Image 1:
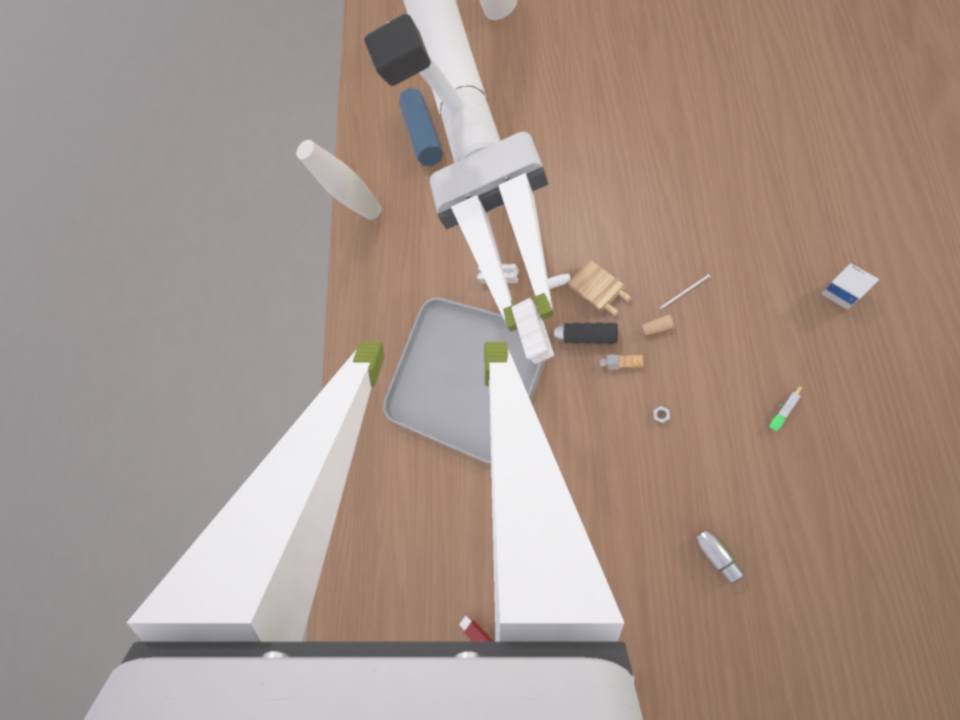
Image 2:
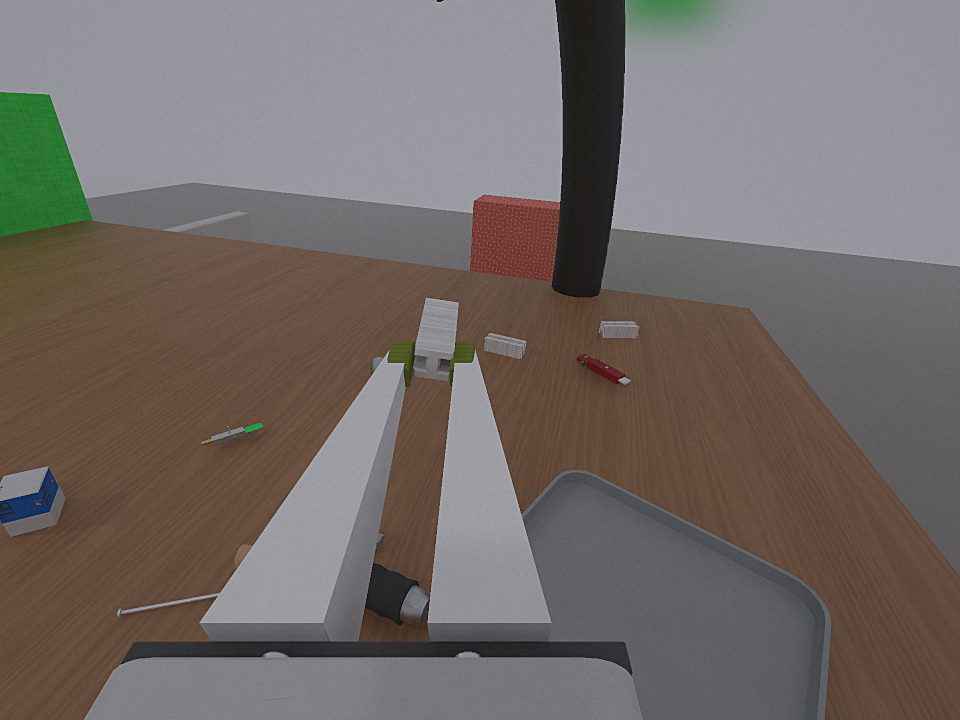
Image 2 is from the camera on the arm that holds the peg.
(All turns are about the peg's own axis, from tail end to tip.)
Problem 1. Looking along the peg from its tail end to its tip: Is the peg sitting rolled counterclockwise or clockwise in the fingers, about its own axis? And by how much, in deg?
Clockwise, 10°

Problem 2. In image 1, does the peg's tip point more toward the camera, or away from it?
Toward

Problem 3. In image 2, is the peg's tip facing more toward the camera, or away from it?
Away

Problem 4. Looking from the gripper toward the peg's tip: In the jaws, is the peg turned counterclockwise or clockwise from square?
Clockwise

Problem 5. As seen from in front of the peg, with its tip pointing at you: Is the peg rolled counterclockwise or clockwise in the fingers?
Counterclockwise

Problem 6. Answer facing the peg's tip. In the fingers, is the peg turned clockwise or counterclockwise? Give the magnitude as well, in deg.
Counterclockwise, 10°
